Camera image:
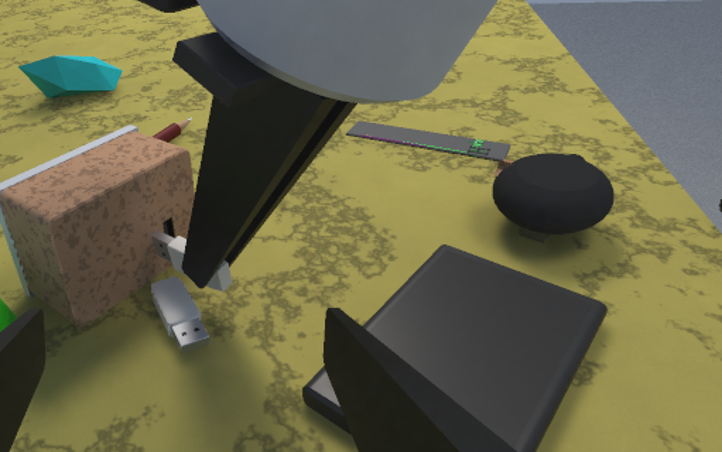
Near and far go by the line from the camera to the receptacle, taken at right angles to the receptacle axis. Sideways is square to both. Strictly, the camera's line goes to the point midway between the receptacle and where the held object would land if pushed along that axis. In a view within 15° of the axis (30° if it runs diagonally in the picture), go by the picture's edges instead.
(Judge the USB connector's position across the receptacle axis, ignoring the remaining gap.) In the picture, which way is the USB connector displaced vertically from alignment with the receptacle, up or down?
Down
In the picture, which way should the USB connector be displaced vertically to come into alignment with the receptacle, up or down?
Up
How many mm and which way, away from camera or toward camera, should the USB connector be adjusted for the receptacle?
7.0 mm away from the camera.
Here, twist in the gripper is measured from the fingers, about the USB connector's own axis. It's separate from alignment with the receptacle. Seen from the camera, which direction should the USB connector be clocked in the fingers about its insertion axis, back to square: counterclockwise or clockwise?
clockwise
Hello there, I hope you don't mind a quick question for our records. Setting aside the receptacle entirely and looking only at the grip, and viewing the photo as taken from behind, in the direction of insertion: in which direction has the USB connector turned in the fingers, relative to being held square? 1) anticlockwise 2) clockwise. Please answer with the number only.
1
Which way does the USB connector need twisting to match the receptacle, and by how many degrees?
Clockwise, 9°
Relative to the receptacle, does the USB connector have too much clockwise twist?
No.
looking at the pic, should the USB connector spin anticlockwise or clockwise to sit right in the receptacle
clockwise
